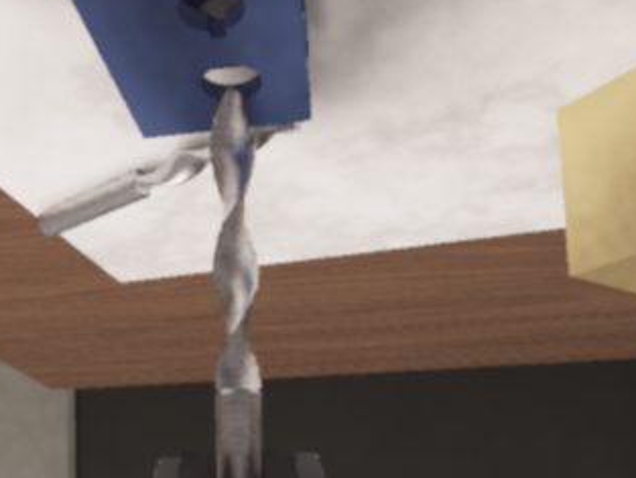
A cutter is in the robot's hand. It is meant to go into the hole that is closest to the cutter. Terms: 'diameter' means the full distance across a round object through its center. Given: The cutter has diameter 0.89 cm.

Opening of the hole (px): [231, 84]
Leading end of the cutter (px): [231, 98]
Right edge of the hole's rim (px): [261, 82]
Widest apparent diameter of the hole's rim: 61 px
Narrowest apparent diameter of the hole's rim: 36 px
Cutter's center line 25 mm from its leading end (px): [234, 231]
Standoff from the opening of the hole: 2.9 mm
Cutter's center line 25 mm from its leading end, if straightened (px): [236, 225]
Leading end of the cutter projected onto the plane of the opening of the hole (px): [231, 83]
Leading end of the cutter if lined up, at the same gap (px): [231, 98]

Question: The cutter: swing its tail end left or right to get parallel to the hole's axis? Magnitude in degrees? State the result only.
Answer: 0.9° right

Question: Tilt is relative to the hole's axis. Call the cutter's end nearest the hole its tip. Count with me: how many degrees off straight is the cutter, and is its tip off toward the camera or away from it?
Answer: 7.7 degrees, toward the camera.
